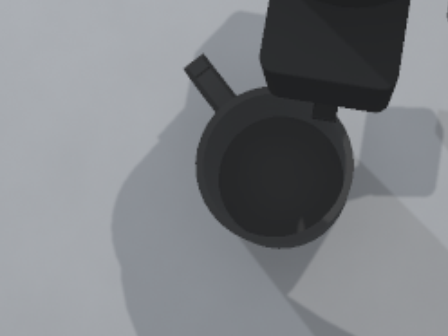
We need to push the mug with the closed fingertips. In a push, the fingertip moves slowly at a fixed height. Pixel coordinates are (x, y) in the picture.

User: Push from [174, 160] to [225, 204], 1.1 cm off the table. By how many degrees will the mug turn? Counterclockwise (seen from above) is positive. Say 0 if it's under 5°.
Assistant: 18
